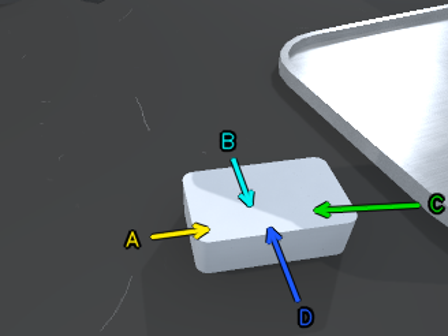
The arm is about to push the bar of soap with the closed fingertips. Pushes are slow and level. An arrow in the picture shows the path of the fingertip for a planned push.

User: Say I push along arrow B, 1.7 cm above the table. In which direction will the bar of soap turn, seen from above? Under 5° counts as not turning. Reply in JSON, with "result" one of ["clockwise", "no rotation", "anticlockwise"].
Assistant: {"result": "anticlockwise"}
